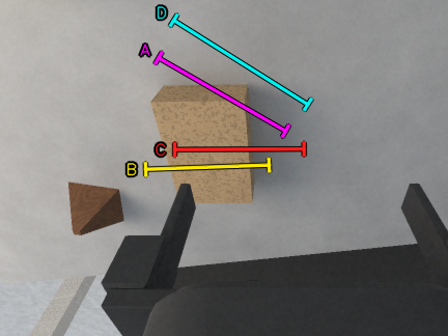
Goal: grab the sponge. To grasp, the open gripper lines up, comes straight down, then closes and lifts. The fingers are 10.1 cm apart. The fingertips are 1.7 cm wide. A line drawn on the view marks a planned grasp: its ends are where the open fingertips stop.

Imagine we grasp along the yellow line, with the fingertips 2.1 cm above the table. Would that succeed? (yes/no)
yes
